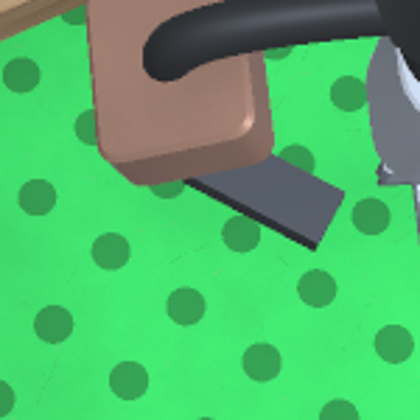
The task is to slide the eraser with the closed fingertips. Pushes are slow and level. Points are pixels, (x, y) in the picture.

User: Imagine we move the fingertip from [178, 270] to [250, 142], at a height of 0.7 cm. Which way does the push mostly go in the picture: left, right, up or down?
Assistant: up

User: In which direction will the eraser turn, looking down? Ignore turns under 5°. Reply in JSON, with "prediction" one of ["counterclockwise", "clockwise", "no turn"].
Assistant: {"prediction": "clockwise"}
